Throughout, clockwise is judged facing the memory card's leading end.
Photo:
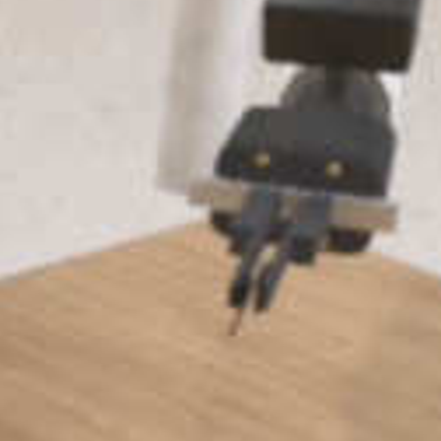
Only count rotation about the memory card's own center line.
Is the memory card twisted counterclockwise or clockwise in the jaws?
Clockwise

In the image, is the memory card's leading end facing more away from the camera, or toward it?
Toward
